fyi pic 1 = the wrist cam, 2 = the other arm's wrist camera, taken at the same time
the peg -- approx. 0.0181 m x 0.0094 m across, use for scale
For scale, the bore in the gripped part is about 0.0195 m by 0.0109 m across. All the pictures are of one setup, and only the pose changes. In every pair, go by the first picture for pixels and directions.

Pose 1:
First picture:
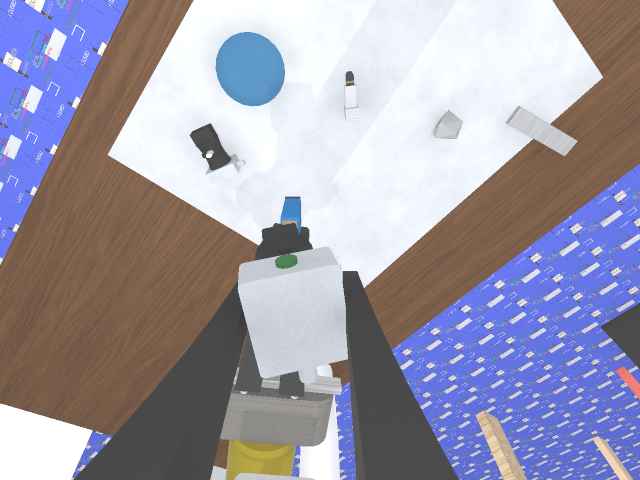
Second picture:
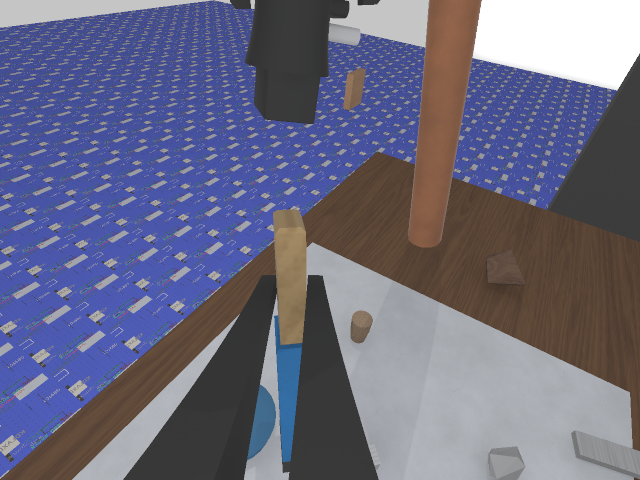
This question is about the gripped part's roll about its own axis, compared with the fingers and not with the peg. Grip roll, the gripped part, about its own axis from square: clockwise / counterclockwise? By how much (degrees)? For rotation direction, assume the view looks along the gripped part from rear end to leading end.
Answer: Counterclockwise, 7°
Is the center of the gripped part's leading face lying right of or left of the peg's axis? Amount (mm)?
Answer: Left, 2.6 mm
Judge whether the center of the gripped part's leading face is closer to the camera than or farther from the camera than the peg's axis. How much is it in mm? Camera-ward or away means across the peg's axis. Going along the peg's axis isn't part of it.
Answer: Closer, 15.3 mm
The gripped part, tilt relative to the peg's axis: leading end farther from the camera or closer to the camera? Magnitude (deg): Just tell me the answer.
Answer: Closer, 2°
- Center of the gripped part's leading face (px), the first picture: (283, 249)
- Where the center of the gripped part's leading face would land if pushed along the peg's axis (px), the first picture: (286, 230)
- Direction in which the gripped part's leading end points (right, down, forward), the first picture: [-0.17, -0.37, 0.91]

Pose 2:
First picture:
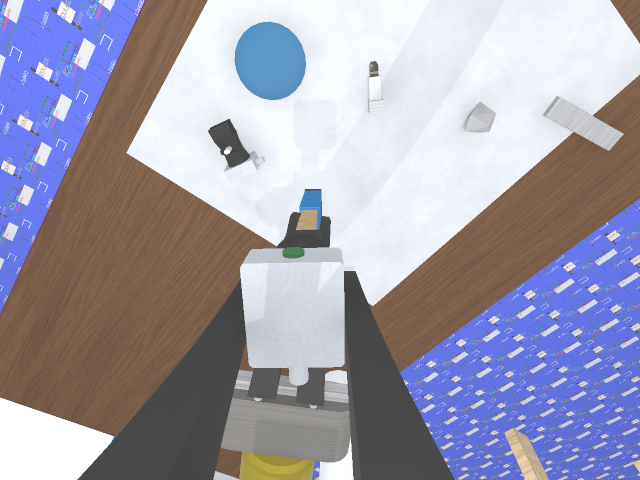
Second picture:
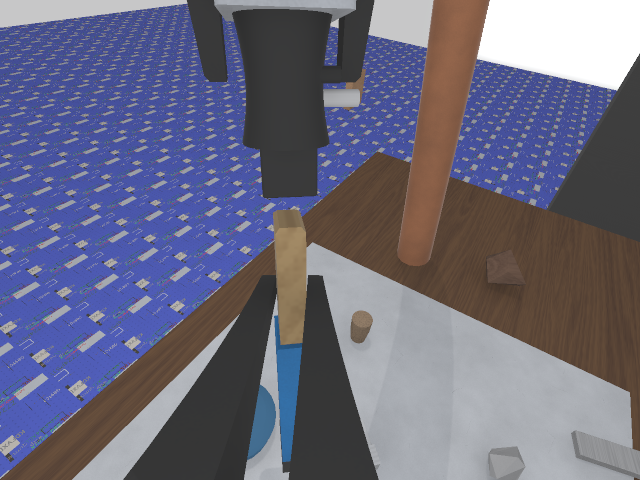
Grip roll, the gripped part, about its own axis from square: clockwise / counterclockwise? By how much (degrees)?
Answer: 0°
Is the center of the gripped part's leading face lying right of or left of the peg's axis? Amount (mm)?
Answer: 0.0 mm
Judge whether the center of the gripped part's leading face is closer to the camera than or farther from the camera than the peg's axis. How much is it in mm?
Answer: 0.0 mm
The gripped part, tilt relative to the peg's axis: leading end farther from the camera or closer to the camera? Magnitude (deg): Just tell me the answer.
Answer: 0°
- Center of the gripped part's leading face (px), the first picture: (304, 254)
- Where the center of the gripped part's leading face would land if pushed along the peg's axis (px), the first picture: (306, 247)
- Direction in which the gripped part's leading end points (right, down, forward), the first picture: [0.02, -0.29, 0.96]

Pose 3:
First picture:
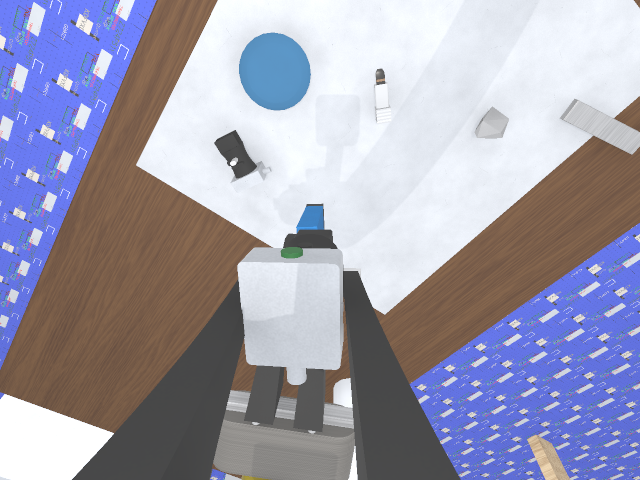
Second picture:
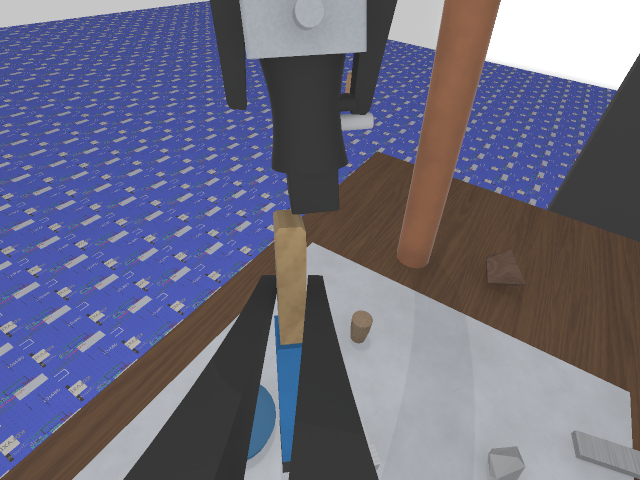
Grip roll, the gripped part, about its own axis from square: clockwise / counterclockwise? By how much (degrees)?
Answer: 0°
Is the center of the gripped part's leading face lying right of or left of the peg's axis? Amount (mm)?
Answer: Right, 5.8 mm
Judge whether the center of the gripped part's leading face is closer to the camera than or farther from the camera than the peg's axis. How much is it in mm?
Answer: Closer, 12.3 mm
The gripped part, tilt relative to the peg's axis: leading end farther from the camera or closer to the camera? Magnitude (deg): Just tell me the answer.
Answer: Closer, 1°
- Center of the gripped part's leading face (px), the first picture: (316, 254)
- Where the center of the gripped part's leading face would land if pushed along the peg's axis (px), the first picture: (316, 253)
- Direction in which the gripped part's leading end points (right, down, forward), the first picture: [0.13, -0.29, 0.95]

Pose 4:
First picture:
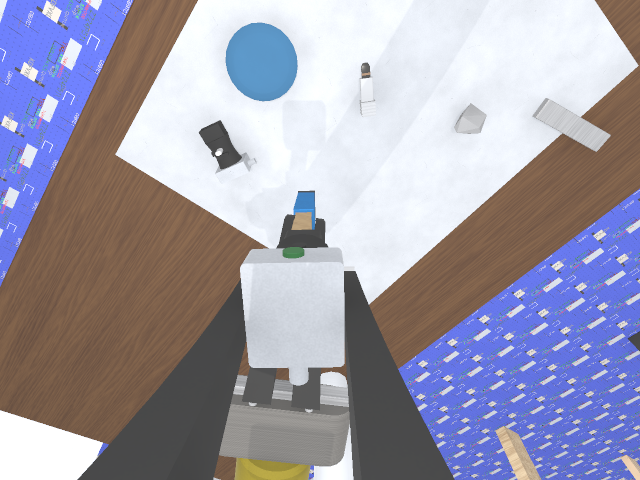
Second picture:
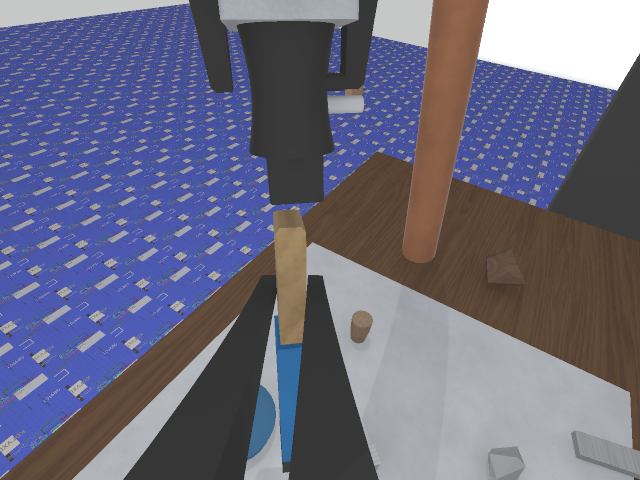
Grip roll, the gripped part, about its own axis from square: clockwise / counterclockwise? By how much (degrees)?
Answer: 0°
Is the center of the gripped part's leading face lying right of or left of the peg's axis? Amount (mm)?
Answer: Right, 1.9 mm
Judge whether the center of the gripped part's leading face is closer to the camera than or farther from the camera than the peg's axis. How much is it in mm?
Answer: Closer, 1.0 mm
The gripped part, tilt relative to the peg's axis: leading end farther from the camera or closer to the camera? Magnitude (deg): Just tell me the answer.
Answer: 0°
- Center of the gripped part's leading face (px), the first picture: (304, 254)
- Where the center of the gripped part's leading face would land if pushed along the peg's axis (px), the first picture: (305, 248)
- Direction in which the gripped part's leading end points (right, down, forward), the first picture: [0.02, -0.29, 0.96]
